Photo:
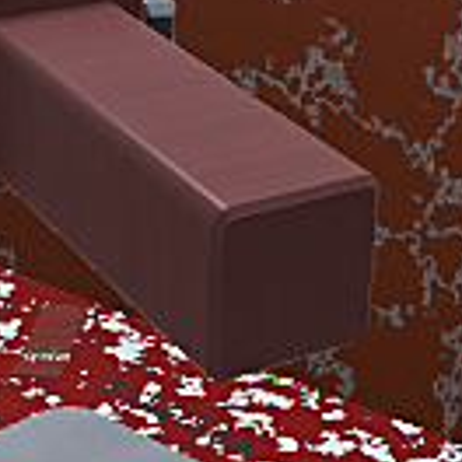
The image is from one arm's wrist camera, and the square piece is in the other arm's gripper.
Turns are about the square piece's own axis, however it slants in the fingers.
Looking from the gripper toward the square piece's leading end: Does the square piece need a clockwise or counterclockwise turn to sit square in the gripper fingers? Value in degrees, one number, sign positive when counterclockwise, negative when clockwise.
+6

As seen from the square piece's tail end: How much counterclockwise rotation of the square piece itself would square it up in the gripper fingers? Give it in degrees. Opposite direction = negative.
+6
